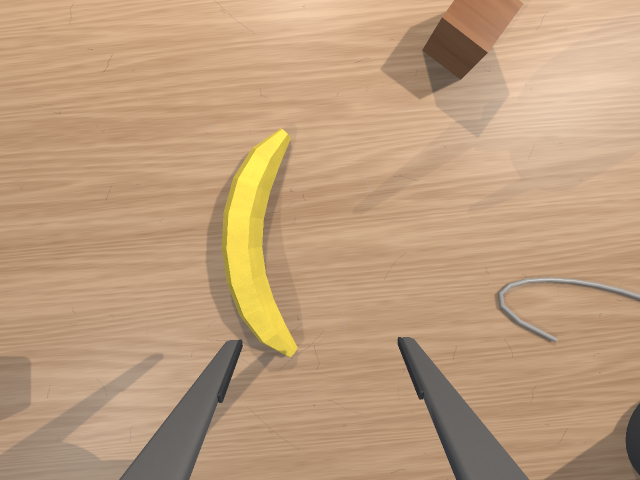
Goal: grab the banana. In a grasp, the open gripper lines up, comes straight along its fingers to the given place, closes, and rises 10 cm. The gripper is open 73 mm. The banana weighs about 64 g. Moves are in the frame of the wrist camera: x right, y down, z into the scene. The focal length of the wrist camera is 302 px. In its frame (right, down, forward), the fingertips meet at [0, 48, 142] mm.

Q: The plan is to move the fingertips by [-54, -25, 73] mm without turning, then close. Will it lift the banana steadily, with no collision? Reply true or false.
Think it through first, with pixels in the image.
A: Open fingertips: [193, 273] and [295, 271]
Their height above the table: 9 mm
Way in: clear.
The fingers overlap it by 16 mm from their tips.
Width at the pads: 28 mm
Once gripped, the pads press on it about 10° from head-on.
Weight: about 64 g
Center of mass: [253, 246]
The pads can hold that.
Answer: true
